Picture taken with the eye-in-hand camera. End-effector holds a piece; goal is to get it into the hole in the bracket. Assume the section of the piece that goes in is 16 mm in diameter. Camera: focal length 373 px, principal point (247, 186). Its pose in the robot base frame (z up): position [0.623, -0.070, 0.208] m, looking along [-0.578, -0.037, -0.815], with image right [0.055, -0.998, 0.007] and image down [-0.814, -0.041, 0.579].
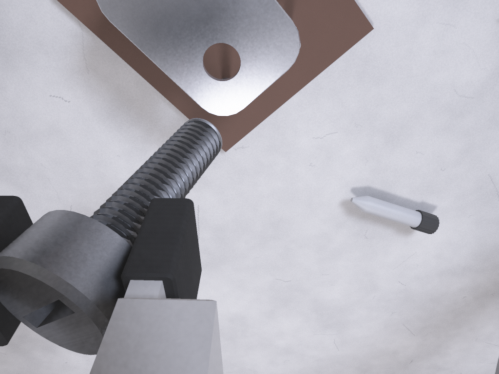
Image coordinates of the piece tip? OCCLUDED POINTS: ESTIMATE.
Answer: (202, 137)
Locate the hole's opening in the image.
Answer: (221, 62)
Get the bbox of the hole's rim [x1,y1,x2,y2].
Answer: [202, 42, 240, 81]
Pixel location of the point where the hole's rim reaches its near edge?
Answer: (225, 43)
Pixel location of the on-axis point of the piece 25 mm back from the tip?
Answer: (167, 177)
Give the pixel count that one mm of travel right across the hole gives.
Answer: 2.3
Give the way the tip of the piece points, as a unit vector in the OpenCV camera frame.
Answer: [0.34, -0.58, 0.74]
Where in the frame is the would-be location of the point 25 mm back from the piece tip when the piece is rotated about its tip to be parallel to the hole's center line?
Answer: (194, 177)
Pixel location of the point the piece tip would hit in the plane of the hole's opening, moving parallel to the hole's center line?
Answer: (211, 89)
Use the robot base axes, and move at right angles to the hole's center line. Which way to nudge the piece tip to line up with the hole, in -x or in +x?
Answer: +x
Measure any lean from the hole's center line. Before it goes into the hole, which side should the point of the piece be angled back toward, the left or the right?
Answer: It should be angled back toward the left.
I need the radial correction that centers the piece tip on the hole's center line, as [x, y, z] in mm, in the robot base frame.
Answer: [12.1, -4.3, 0.0]
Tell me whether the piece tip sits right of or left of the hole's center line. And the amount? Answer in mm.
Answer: left, 2 mm
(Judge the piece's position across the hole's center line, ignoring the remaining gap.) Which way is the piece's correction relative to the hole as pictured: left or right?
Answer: Right
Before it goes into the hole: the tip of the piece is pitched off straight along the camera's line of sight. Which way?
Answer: Toward the lens
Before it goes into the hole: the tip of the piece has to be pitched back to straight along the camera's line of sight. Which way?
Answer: Away from the lens
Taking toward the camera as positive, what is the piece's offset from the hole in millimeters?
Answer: -13 mm
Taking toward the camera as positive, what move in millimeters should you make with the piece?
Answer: 13 mm
